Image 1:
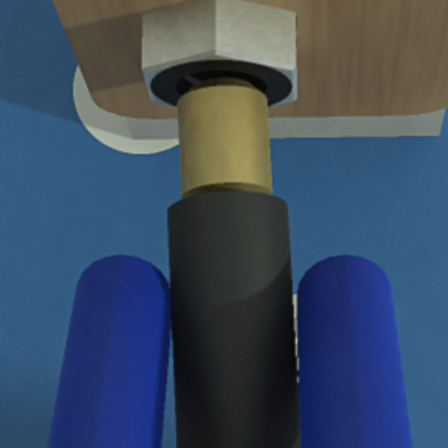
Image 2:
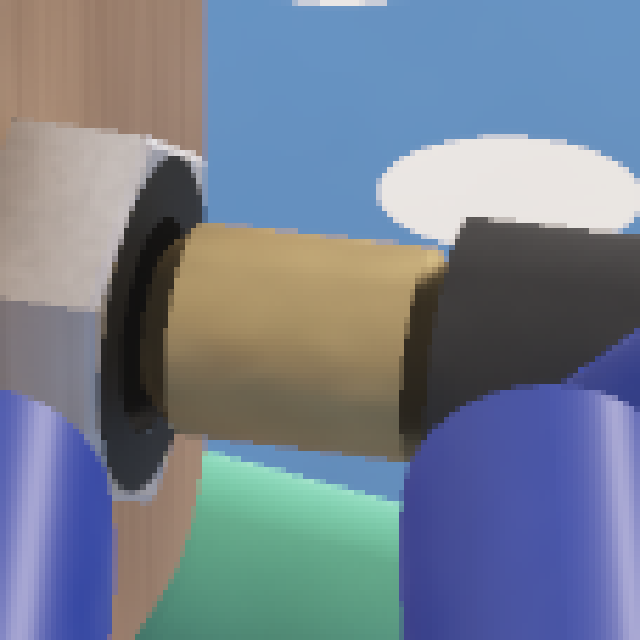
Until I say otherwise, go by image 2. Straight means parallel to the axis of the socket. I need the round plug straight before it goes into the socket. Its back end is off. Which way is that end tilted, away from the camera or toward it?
Away from the camera.
